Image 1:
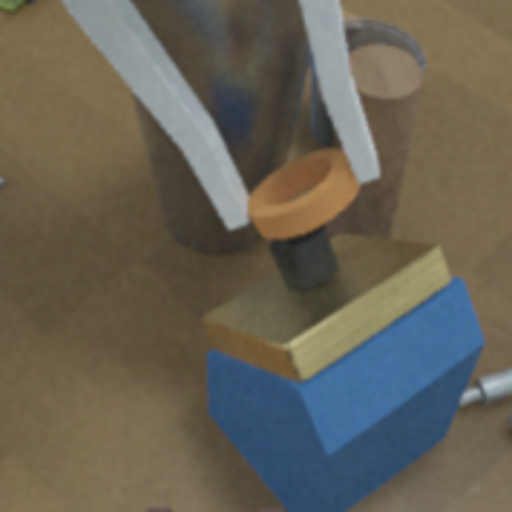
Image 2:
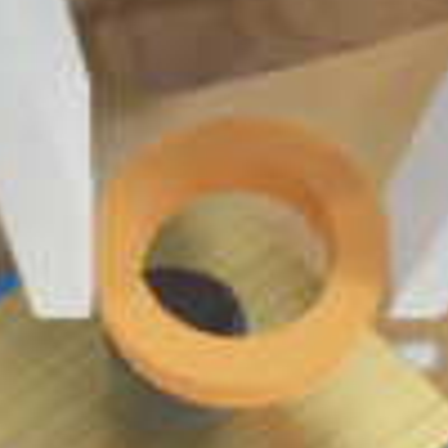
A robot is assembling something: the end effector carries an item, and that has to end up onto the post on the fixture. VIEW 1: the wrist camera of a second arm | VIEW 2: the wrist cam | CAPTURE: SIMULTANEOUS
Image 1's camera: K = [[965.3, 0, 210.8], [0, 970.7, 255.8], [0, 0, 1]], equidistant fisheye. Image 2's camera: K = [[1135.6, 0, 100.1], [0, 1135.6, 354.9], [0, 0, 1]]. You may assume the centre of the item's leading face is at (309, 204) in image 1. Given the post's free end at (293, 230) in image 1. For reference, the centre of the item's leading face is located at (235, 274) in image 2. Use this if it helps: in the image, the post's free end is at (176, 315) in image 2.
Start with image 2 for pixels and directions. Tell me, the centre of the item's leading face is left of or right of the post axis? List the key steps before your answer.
Leading end at (235, 274), post at (176, 315)
Gap along the axis ≈ 5.1 mm
Pushed straight on, it lands at (231, 297)
Its miss has a component of 52.0 px right
Scale that way ≈ 8.1 px/mm
Offset = 52.0 / 8.1 = 6.4 mm
Answer: right
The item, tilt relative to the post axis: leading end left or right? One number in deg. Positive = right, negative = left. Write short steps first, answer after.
Leading end at (235, 274)
10 mm back along its center line: (236, 238)
If it were straight, that would be at (243, 225)
The difference has a component of 5.3 px left
At about 8.92 px/mm, that's 5.3 / 8.92 = 0.6 mm
Its tail end leans asin(0.6 / 10) = 3° that way, so its leading end points right
Answer: 3
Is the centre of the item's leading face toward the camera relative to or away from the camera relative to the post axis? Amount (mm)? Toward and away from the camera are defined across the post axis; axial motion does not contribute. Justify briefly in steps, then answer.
Image 2: leading end at (235, 274), post at (176, 315)
Image 1: leading end at (309, 204), post at (293, 230)
Let g be the gap along the axis, d the offset away from image 2's camera, and s the offset to the right in image 2
s ≈ 6.4 mm
In image 2 it looks 5.6 mm out along the axis: 0.53 g + 0.85 d - 0.04 s = 5.6
In image 1 it looks 5.3 mm out along the axis: 0.96 g + 0.26 d - 0.09 s = 5.3
Solving: g = 5.1 mm, d = 3.7 mm
Answer: away, 3.7 mm
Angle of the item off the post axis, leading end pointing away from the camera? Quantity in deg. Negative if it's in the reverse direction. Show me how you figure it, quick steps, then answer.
Leading end at (235, 274)
10 mm back along its center line: (236, 238)
If it were straight, that would be at (243, 225)
The difference has a component of 12.9 px toward the camera
At about 7.18 px/mm, that's 12.9 / 7.18 = 1.8 mm
Its tail end leans asin(1.8 / 10) = 10° that way, so its leading end points away from the camera
Answer: 10
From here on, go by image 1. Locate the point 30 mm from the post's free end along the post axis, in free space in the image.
(255, 137)
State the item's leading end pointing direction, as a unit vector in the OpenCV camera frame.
[0.49, 0.78, 0.39]
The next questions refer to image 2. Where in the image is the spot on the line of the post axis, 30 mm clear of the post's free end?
(191, 158)
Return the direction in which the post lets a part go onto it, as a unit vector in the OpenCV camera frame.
[0.01, 0.50, 0.87]
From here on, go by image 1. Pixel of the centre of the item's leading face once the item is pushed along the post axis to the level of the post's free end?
(316, 219)
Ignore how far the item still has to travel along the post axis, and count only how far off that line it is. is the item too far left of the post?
no
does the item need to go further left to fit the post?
yes
